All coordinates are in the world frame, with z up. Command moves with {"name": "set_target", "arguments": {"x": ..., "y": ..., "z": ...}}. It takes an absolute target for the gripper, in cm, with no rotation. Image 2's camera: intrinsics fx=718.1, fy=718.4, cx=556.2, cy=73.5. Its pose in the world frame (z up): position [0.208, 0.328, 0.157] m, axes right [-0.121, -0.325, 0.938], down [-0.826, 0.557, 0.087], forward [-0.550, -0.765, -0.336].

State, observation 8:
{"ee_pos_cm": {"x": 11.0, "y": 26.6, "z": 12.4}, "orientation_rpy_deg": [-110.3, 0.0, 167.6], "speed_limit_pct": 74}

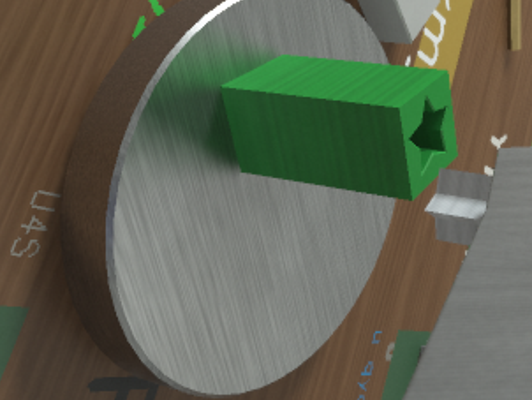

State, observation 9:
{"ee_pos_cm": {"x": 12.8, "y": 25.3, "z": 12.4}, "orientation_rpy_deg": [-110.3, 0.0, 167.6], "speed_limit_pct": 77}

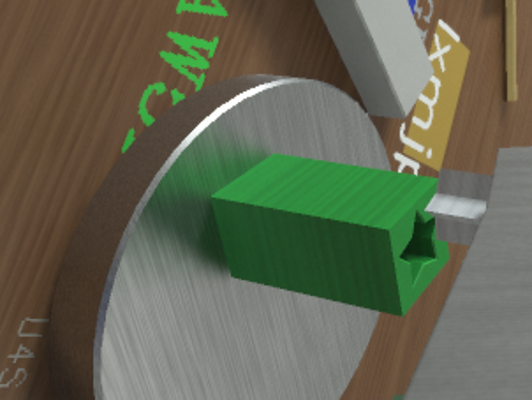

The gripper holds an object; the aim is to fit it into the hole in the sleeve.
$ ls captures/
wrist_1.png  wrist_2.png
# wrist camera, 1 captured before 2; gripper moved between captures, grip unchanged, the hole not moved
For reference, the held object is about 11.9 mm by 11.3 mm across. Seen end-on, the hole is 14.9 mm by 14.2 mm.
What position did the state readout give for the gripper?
{"x": 12.8, "y": 25.3, "z": 12.4}
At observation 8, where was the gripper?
{"x": 11.0, "y": 26.6, "z": 12.4}
